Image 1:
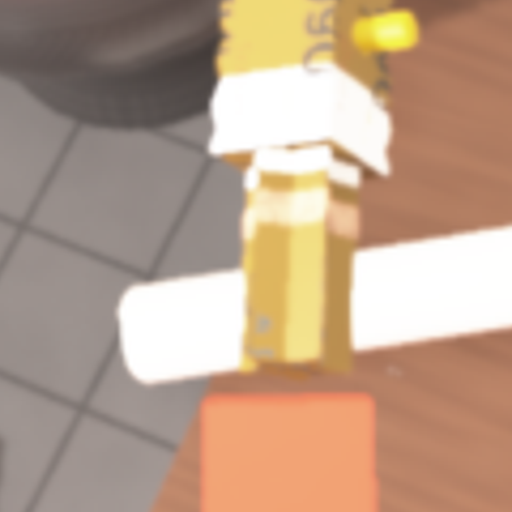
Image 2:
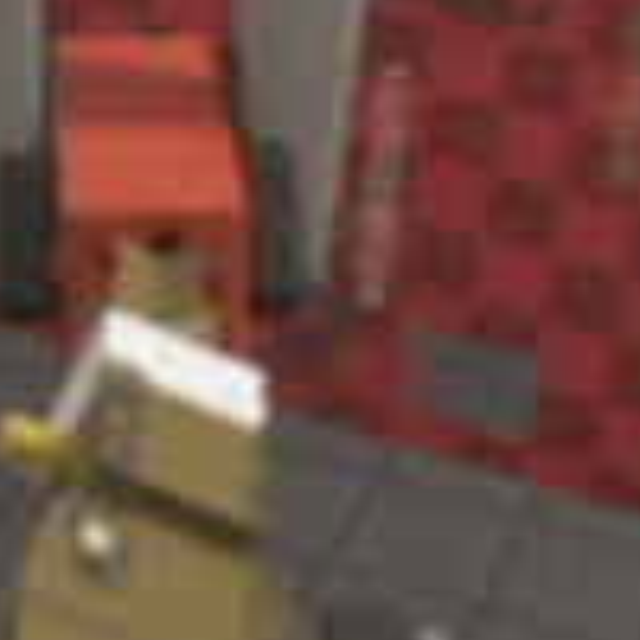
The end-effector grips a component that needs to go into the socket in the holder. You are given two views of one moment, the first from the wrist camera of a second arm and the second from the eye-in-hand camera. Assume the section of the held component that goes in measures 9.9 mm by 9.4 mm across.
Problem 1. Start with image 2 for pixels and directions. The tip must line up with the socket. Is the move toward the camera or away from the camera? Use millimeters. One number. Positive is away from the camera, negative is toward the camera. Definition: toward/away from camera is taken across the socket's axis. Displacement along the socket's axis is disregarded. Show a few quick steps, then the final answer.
Image 2: tip at (152, 292), socket at (154, 289)
Image 1: tip at (291, 368), socket at (289, 406)
Let g be the gap along the axis, d the offset away from image 2's camera, and s the offset to the right in image 2
s ≈ -0.1 mm
In image 2 it looks 0.2 mm out along the axis: 0.35 g + 0.94 d = 0.2
In image 1 it looks 3.1 mm out along the axis: 0.99 g - 0.11 d + 0.01 s = 3.1
Solving: g = 3.0 mm, d = -0.9 mm
Answer: 0.9

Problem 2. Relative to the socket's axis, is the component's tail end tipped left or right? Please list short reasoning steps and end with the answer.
Tip at (152, 292)
30 mm back along its center line: (146, 502)
If it were straight, that would be at (173, 460)
The difference has a component of 32.2 px left
At about 15.86 px/mm, that's 32.2 / 15.86 = 2.0 mm
Its tail end leans asin(2.0 / 30) = 4° that way, so its tip points right
Answer: Left

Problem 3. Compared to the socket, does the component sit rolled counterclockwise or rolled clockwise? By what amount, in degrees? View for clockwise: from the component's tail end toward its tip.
27 degrees clockwise

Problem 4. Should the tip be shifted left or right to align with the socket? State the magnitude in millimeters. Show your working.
Tip at (152, 292), socket at (154, 289)
Gap along the axis ≈ 3.0 mm
Pushed straight in, it lands at (151, 278)
Its miss has a component of 1.8 px left
Scale that way ≈ 13.53 px/mm
Offset = 1.8 / 13.53 = 0.1 mm
Answer: 0.1 mm right

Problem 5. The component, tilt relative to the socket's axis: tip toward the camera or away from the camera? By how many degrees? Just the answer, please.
5 degrees toward

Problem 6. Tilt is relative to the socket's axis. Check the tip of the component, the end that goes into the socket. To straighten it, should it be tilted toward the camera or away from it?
Away from it

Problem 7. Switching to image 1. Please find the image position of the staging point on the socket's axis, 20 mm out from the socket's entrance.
(286, 173)

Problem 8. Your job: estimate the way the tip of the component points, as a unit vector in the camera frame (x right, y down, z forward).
[-0.04, 0.93, -0.36]

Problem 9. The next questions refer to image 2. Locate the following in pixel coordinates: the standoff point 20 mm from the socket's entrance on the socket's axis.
(167, 393)

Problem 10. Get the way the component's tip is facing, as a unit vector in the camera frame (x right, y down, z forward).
[-0.02, -0.30, 0.95]

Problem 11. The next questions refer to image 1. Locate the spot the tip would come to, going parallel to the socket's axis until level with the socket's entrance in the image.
(291, 404)
